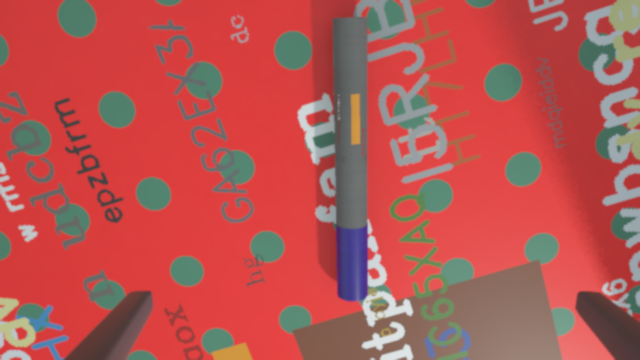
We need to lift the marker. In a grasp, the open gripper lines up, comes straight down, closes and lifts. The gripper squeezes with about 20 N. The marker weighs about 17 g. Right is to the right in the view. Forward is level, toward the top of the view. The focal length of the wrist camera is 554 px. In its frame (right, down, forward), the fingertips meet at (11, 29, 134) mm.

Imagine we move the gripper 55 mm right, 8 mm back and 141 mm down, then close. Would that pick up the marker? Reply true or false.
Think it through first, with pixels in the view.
Open fingertips: (350, 172) and (559, 172)
Their height above the table: 10 mm
Way in: a finger hits the marker at (351, 172).
Answer: false

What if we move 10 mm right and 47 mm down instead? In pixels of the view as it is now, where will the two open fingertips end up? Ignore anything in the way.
(226, 228) and (543, 229)

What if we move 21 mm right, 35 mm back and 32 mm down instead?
(259, 349) and (583, 350)
